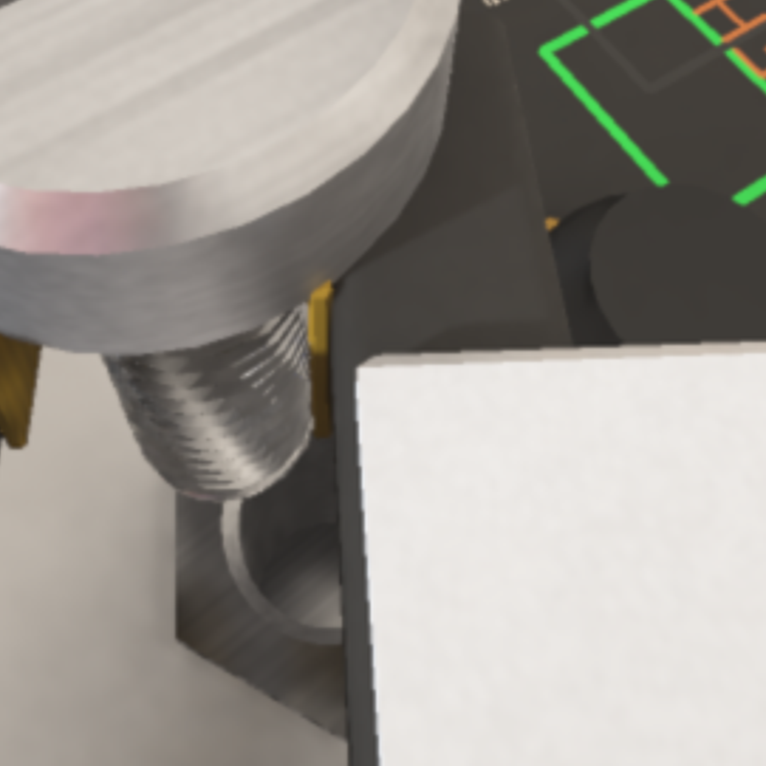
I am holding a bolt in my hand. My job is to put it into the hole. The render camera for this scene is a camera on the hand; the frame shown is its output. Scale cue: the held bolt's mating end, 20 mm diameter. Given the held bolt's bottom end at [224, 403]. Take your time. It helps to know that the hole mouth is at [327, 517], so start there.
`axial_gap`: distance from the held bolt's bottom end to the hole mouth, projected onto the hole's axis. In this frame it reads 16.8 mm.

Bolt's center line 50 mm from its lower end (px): [176, 165]
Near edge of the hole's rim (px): [342, 623]
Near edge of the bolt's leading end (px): [233, 495]
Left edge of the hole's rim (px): [237, 532]
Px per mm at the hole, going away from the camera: 9.9
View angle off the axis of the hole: 14 degrees
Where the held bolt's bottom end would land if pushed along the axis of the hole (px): [235, 453]

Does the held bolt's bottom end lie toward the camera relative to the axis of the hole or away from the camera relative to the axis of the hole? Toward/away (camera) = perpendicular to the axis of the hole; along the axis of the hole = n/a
Away

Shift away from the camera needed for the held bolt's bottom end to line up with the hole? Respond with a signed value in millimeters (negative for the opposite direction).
-8.3

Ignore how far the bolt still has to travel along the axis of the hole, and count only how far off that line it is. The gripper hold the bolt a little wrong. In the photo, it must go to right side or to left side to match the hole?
Right side
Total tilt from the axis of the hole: 0 degrees
